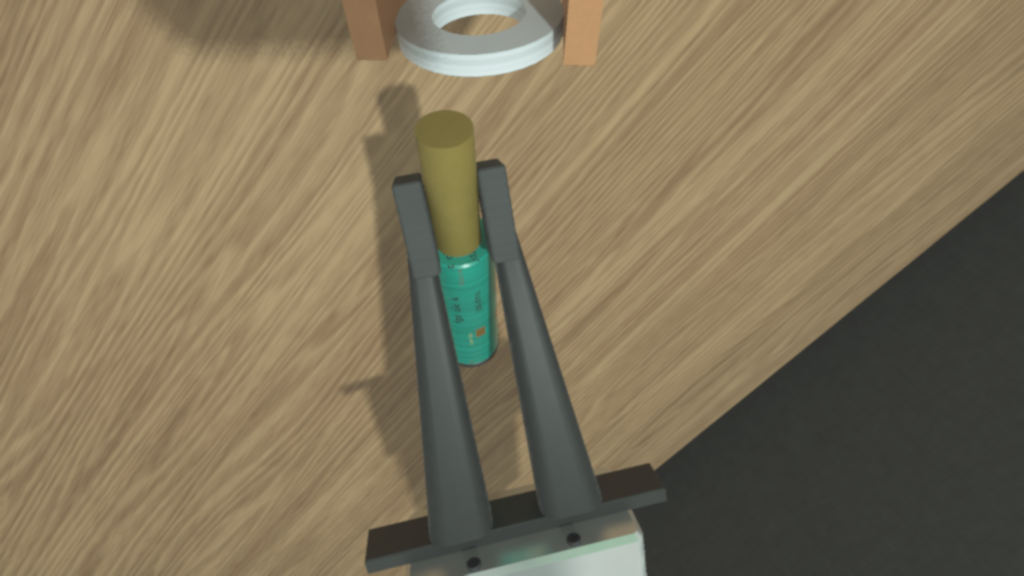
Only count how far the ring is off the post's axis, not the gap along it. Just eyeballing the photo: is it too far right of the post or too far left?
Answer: It's too far right.
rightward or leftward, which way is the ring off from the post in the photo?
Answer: rightward
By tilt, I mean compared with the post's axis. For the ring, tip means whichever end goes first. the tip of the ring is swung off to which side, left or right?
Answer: right
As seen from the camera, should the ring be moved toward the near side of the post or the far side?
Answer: far
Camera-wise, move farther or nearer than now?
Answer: Farther
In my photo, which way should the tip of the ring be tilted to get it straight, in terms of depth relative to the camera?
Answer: Away from the camera
